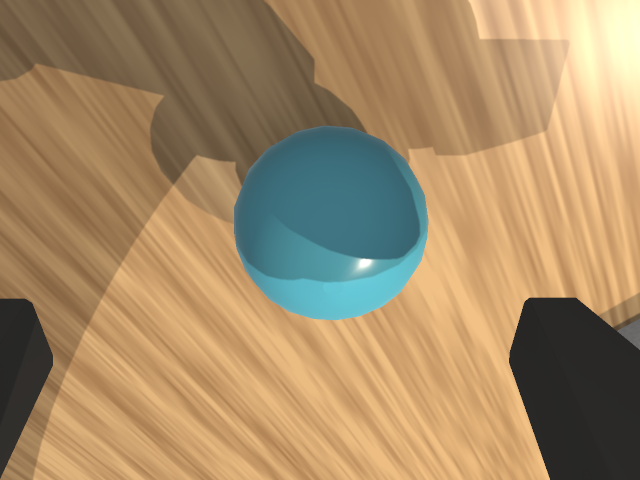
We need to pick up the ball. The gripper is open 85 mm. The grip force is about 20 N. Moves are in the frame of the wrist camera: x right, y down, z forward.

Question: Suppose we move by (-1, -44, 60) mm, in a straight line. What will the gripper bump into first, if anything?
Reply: The table

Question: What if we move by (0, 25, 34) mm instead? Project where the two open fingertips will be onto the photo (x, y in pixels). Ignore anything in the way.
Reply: (111, 414) and (468, 412)

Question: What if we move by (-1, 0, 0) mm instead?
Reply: (36, 329) and (510, 328)

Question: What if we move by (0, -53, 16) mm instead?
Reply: (80, 63) and (489, 63)

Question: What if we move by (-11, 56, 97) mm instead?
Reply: (146, 446) and (390, 444)
